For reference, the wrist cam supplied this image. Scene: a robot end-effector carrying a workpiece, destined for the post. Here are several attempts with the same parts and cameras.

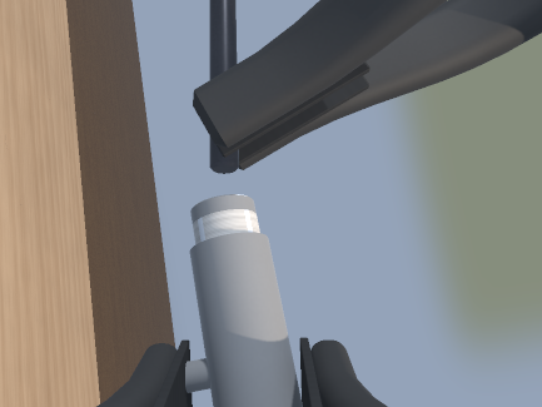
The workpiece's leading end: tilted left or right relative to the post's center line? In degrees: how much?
left, 9°
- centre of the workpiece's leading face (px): (222, 206)
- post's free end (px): (224, 169)
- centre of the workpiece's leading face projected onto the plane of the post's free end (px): (221, 163)
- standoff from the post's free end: 9.8 mm

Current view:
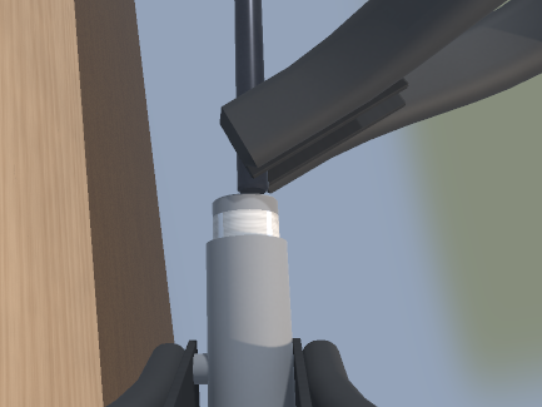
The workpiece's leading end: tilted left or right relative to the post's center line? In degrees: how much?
left, 1°
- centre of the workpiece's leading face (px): (244, 202)
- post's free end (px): (252, 192)
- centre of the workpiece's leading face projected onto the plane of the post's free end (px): (244, 192)
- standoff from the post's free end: 2.1 mm

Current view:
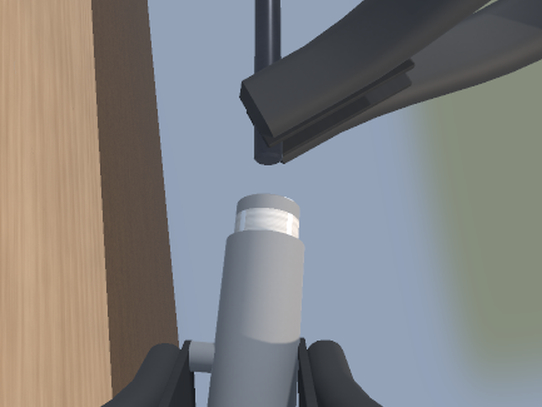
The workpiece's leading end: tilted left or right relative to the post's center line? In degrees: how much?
right, 5°
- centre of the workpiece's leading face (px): (268, 206)
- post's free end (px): (268, 160)
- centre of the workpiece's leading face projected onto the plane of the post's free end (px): (268, 156)
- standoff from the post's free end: 12.0 mm

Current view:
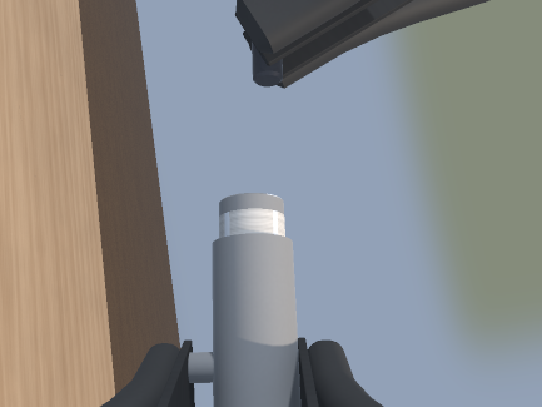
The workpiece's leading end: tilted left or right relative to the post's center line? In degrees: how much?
0°
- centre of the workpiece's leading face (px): (251, 202)
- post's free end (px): (268, 81)
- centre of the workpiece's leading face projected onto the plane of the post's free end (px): (248, 94)
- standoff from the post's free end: 25.8 mm

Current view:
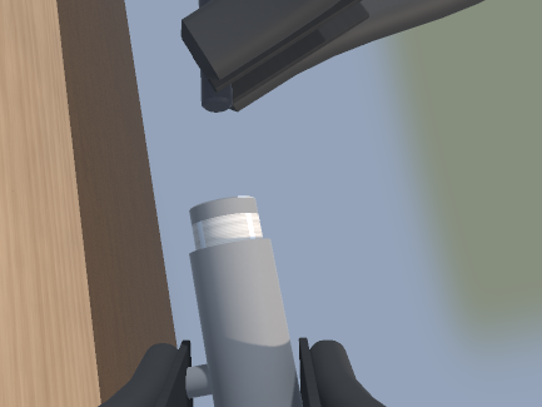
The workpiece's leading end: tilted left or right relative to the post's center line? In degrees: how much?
left, 8°
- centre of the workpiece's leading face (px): (222, 204)
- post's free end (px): (217, 106)
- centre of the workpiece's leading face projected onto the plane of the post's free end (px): (218, 113)
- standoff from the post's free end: 20.8 mm

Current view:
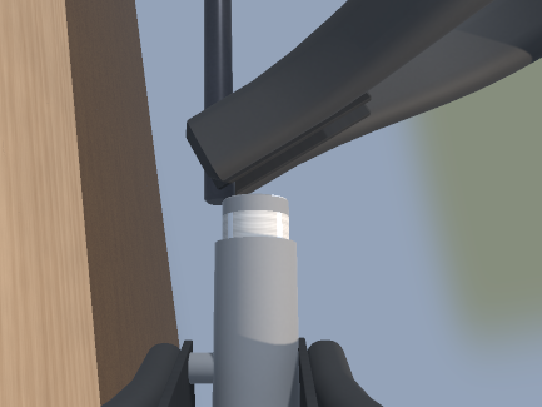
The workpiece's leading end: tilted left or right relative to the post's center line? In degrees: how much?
right, 1°
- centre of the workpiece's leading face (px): (255, 201)
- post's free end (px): (219, 202)
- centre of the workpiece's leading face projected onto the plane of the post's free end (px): (255, 194)
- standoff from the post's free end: 1.5 mm

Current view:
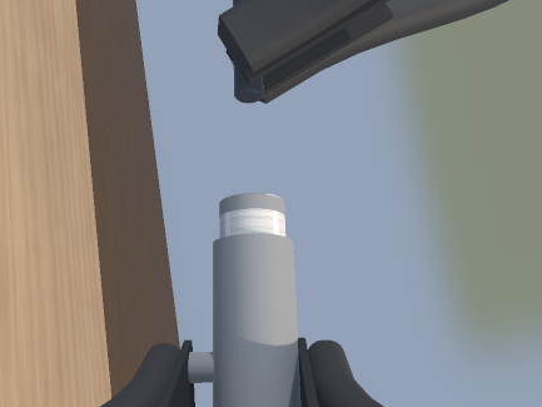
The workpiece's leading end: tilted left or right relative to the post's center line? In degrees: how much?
0°
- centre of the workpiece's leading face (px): (251, 202)
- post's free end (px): (248, 97)
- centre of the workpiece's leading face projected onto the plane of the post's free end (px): (248, 97)
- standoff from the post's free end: 24.9 mm

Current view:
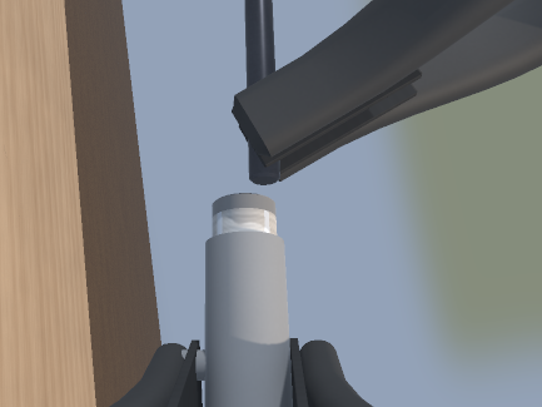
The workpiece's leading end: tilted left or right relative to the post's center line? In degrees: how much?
0°
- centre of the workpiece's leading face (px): (243, 204)
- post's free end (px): (264, 180)
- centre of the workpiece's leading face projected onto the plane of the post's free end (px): (243, 189)
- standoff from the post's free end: 3.6 mm
